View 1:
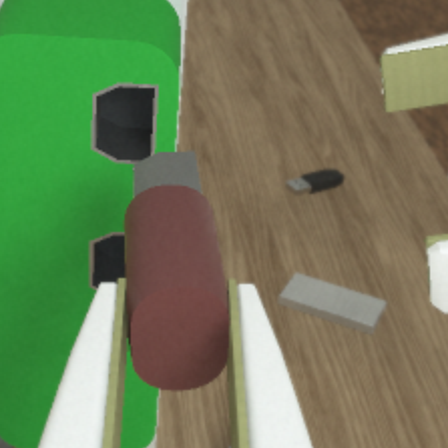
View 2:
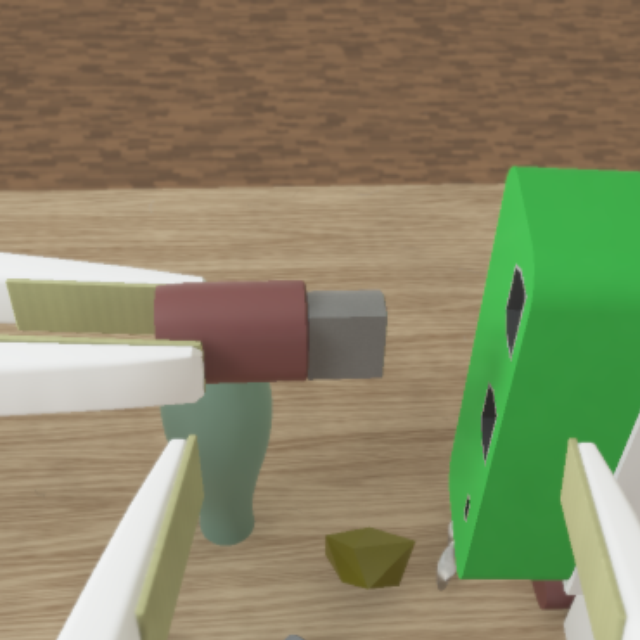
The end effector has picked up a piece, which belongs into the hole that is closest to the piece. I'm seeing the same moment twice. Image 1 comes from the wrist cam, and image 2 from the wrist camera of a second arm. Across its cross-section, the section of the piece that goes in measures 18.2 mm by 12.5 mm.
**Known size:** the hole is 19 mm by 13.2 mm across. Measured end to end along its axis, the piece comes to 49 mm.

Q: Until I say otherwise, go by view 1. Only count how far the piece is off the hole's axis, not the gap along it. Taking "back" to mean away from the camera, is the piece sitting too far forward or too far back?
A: too far forward
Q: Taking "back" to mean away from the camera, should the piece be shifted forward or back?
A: back
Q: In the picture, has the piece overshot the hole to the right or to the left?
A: It has overshot to the right.
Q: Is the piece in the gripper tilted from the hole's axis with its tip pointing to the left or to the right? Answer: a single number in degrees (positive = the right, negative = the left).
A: -4
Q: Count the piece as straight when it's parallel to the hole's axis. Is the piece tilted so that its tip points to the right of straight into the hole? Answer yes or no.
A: no
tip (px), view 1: (163, 190)
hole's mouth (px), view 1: (124, 124)
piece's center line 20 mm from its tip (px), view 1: (169, 244)
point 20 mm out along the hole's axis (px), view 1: (119, 165)
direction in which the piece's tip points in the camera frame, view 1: [-0.06, -0.57, 0.82]
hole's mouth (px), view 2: (514, 308)
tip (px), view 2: (382, 329)
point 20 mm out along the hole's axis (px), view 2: (429, 305)
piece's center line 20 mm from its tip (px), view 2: (293, 331)
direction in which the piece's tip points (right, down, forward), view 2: [0.99, -0.03, 0.12]
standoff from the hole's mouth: 31.5 mm
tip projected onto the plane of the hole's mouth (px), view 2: (520, 333)
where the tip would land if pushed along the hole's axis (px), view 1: (166, 122)
